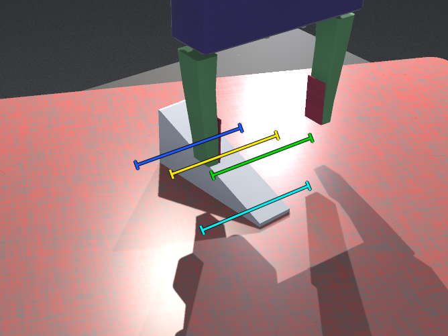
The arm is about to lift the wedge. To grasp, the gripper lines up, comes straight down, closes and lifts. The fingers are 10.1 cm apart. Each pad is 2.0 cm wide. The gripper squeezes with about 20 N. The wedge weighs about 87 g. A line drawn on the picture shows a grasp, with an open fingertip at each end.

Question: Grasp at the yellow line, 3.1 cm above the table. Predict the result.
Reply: The fingers miss it, and close on air.
